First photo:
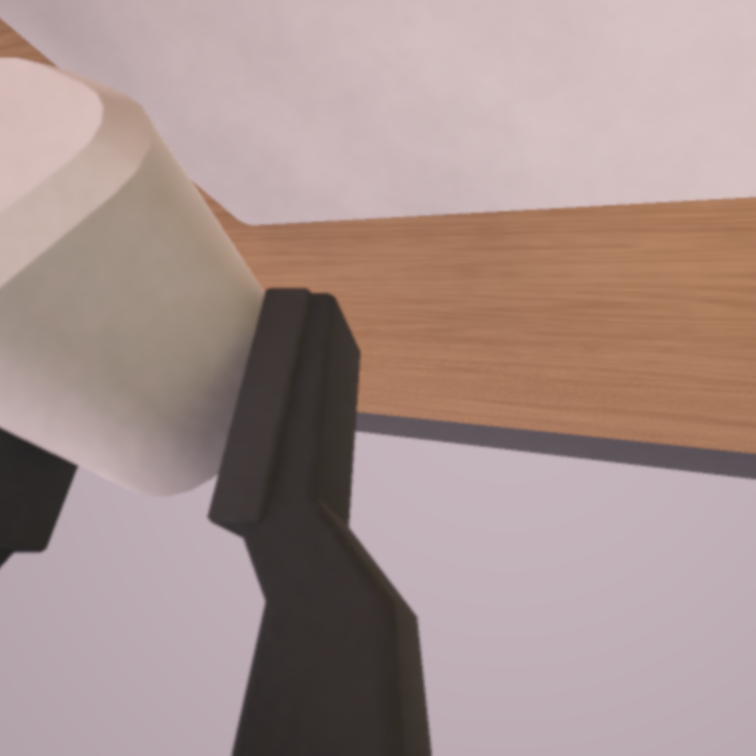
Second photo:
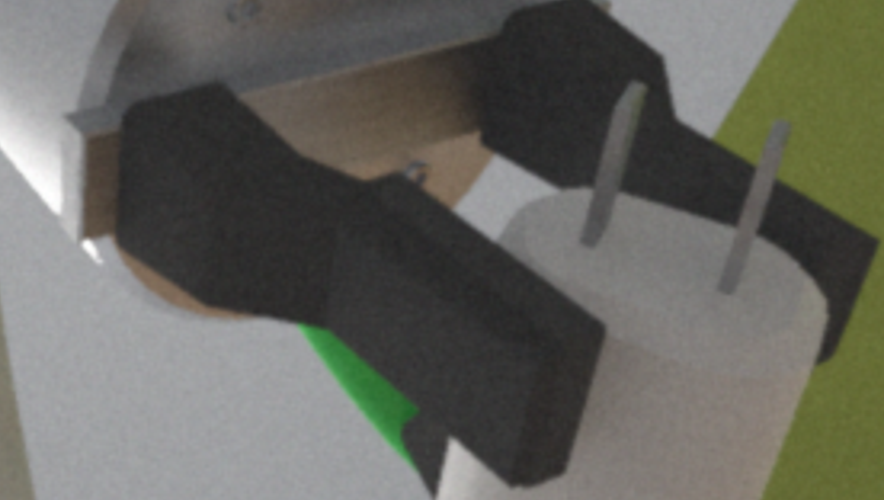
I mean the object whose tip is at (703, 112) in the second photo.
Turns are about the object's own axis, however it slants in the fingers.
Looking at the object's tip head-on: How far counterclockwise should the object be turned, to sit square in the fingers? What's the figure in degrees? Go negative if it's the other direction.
-29

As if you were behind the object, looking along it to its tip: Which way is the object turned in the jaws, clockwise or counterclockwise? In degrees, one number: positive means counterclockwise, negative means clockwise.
-29

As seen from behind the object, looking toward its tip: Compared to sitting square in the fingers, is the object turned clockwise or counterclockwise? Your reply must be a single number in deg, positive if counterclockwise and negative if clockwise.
-29
